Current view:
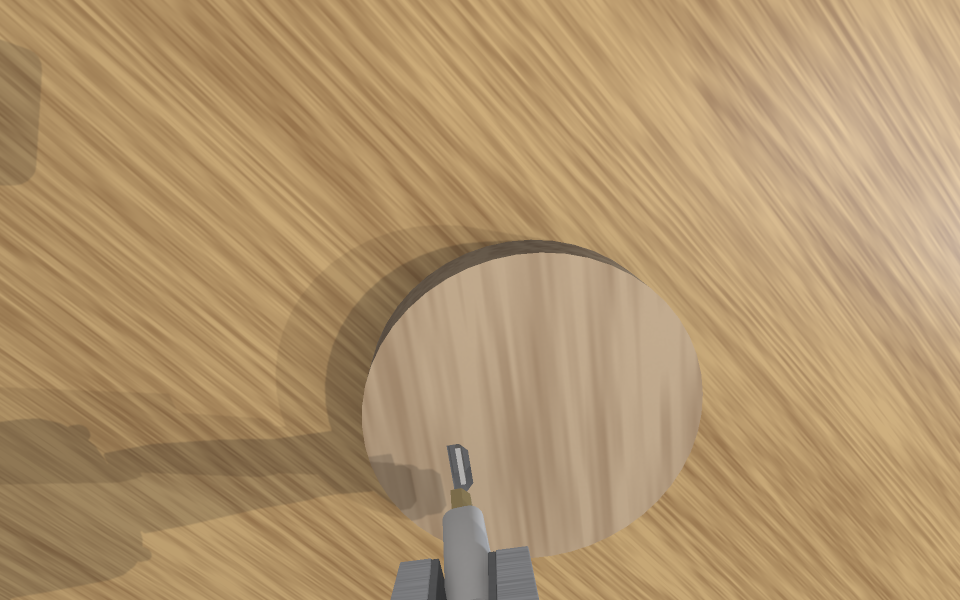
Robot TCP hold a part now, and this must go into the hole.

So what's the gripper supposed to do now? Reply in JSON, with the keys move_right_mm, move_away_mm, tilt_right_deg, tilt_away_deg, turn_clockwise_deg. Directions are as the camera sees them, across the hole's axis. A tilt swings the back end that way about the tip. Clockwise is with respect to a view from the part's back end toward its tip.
{"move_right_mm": -0.2, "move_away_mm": -6.3, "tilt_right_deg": -1, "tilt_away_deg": 2, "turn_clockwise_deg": 2}
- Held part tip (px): (464,511)
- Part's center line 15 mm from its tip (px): (468,554)
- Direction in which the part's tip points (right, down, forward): [-0.09, -0.28, 0.95]
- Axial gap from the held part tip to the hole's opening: 9 mm
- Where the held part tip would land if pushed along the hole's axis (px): (463,488)
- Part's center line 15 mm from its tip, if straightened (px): (467,556)
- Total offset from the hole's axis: 6 mm
